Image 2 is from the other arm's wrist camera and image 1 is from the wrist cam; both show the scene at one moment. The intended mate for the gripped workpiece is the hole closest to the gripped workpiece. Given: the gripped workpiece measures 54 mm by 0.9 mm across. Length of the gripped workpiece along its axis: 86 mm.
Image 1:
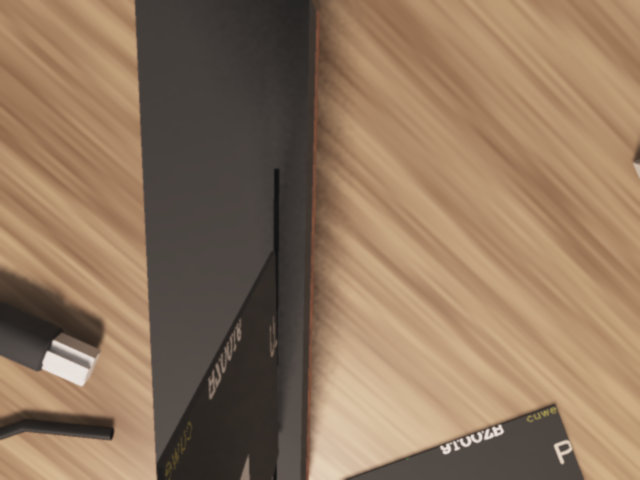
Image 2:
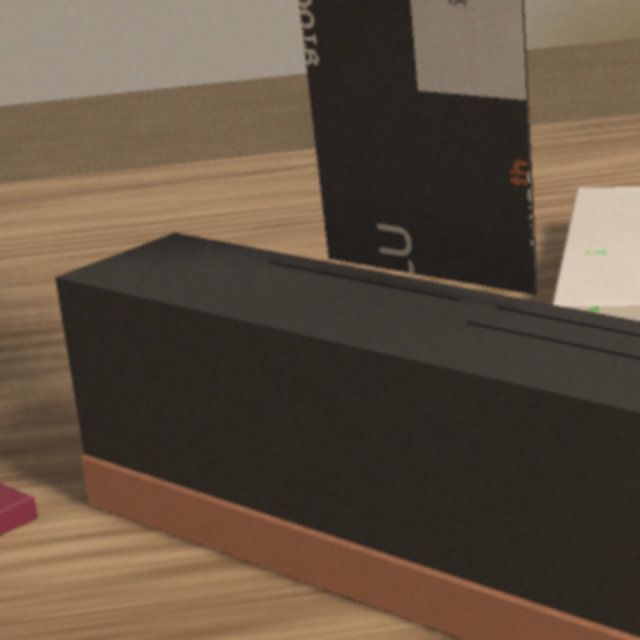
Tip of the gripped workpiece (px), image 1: (275,356)
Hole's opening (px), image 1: (275,279)
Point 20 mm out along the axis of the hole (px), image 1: (267,308)
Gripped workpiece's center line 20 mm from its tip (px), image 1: (262,396)
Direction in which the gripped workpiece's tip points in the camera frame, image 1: [0.08, -0.26, 0.96]
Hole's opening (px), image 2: (359,280)
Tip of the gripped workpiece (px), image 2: (428,276)
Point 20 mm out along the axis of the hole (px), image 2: (353,190)
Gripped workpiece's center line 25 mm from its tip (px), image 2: (418,159)
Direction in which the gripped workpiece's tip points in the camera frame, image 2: [0.11, 0.87, 0.48]
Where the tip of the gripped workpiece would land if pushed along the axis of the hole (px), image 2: (429,293)
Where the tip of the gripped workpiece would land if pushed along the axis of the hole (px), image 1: (276,350)

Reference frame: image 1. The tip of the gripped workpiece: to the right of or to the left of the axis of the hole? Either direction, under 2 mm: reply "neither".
Right

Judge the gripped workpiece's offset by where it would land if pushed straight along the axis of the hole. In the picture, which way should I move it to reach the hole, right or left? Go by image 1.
left

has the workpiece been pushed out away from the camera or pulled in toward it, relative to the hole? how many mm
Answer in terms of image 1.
pushed out away from the camera, 18 mm

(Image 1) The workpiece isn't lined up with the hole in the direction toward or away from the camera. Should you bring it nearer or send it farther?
Nearer

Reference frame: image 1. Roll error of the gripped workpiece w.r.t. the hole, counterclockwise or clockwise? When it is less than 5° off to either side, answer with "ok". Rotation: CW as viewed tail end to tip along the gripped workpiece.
ok

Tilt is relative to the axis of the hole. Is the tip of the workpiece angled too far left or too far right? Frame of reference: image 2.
Too far right

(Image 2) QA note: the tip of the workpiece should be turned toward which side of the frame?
Left

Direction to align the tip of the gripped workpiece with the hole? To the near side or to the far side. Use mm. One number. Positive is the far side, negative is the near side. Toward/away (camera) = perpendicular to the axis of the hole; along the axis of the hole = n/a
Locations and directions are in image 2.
12

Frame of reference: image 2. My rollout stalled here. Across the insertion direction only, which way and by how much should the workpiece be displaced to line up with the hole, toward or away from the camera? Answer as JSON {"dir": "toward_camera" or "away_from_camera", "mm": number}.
{"dir": "away_from_camera", "mm": 12}
